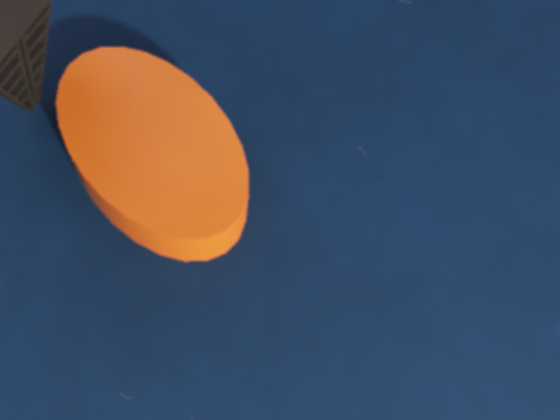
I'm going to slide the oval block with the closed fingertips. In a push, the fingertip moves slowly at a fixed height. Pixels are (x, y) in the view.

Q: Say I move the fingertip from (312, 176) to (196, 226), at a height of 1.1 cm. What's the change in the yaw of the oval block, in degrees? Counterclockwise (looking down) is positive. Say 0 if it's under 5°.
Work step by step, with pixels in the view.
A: In the view, it goes mostly left.
The center of mass is at (152, 150).
The push's line passes below the center of mass.
Pushing left, below the center of mass, turns it clockwise.
Answer: -24
